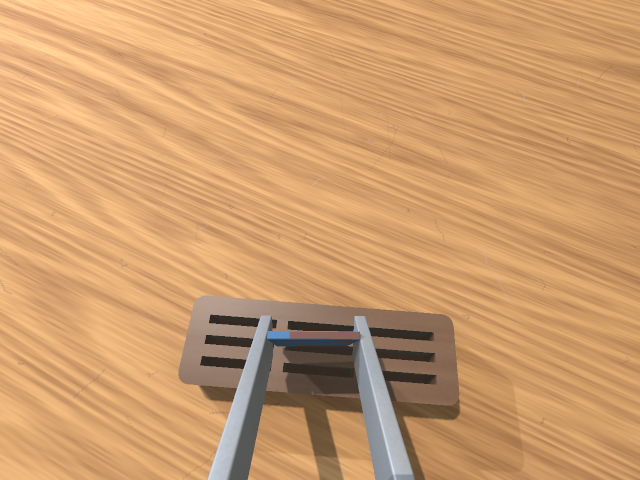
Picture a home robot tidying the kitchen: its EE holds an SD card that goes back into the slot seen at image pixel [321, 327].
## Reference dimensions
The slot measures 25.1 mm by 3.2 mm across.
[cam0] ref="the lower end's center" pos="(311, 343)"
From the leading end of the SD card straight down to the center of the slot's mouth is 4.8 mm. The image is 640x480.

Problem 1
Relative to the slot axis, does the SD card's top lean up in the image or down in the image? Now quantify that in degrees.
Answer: down, 1.7 degrees
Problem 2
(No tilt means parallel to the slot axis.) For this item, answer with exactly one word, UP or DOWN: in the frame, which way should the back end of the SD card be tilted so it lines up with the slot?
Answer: UP
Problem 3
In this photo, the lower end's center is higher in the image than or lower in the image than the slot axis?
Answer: lower
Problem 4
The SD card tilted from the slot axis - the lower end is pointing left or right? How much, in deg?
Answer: left, 1.3 degrees
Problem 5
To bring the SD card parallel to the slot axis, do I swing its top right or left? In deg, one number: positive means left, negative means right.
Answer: 1.3
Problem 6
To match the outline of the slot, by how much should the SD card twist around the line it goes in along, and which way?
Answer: Clockwise, 4.2°.
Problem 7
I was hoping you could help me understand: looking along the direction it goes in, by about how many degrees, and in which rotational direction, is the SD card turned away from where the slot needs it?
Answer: 4.2° counterclockwise
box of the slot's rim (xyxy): [287, 320, 355, 334]
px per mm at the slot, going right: 2.7
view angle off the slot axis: 8.0 degrees
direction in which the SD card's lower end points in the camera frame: [-0.04, 0.36, 0.93]
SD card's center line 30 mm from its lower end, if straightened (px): (311, 332)
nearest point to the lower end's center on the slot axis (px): (321, 325)
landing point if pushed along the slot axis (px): (311, 344)
